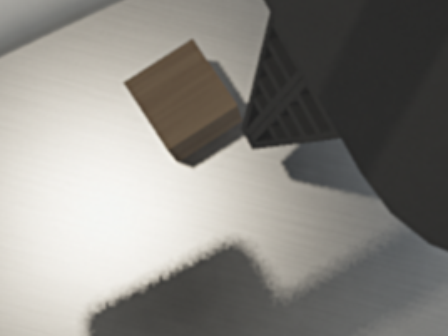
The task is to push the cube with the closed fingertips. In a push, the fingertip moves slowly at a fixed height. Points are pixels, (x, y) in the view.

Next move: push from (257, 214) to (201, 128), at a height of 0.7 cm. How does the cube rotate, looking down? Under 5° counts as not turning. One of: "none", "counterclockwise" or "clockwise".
none
